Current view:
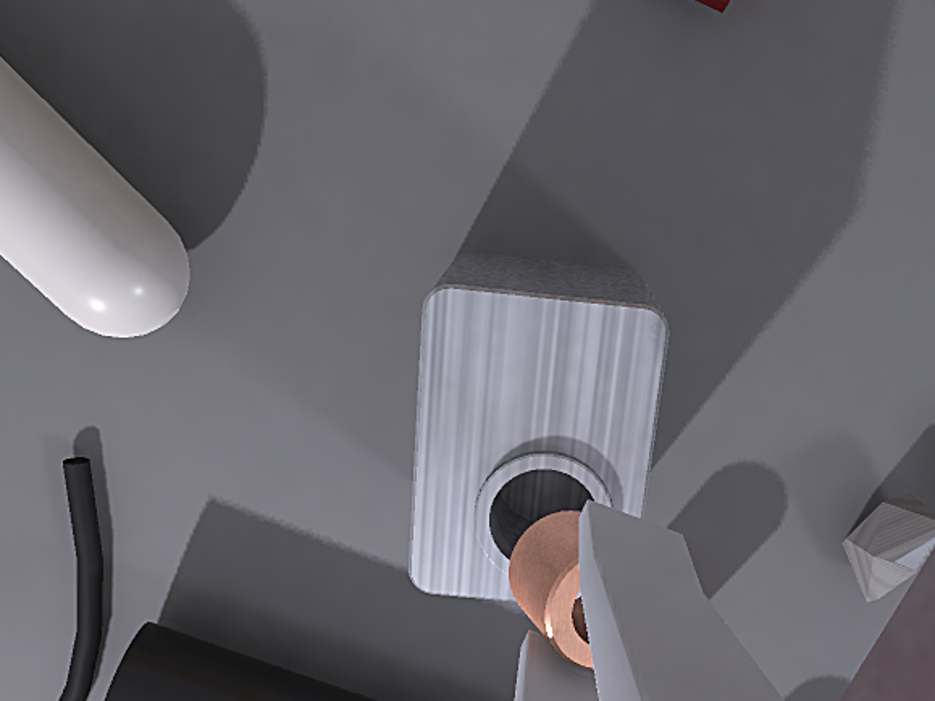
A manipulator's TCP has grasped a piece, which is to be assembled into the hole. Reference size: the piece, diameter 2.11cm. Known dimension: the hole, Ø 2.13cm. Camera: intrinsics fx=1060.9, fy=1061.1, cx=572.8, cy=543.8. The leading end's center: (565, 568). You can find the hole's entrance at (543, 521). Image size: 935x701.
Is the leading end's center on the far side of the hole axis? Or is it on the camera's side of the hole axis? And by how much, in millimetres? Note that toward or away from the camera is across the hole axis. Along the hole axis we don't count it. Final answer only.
Far side, 1.4 mm

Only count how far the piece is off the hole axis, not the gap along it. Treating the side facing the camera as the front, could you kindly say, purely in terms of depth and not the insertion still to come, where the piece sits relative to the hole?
Behind it

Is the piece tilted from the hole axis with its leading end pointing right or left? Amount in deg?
Left, 17.7°

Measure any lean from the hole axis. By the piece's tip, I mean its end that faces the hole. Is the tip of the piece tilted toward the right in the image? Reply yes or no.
no

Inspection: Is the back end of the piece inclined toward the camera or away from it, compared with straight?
The back end is inclined 4.7° toward the camera.

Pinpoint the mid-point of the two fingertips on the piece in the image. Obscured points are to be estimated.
(599, 593)

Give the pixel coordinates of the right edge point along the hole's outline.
(598, 521)

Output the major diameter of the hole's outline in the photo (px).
110 px

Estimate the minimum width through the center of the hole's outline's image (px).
102 px

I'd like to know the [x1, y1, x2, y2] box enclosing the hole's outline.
[489, 469, 598, 571]

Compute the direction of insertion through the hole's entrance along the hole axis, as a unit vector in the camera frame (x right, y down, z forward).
[-0.01, -0.37, 0.93]

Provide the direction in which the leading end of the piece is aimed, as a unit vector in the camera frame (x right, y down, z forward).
[-0.32, -0.28, 0.91]

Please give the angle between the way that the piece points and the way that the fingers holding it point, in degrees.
20.5°

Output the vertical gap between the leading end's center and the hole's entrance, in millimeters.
19.8 mm

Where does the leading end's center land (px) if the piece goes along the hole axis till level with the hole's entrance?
(565, 528)

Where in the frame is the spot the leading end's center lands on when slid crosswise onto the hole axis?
(542, 560)
